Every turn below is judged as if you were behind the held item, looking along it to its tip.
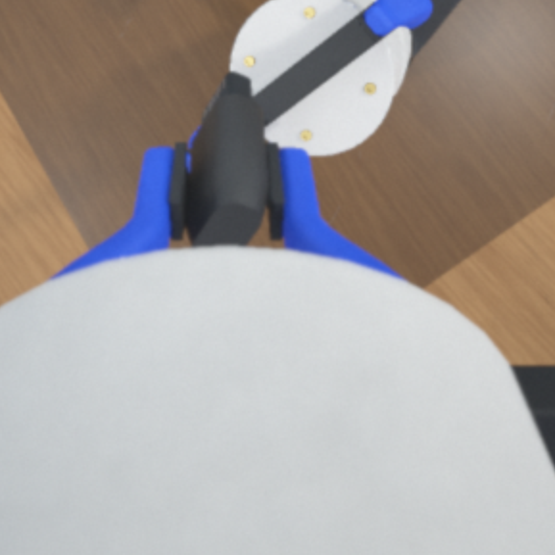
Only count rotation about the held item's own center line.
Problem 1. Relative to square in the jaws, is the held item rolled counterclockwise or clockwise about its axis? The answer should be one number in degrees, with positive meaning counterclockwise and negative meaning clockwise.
-27
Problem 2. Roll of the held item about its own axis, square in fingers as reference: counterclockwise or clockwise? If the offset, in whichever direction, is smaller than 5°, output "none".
clockwise
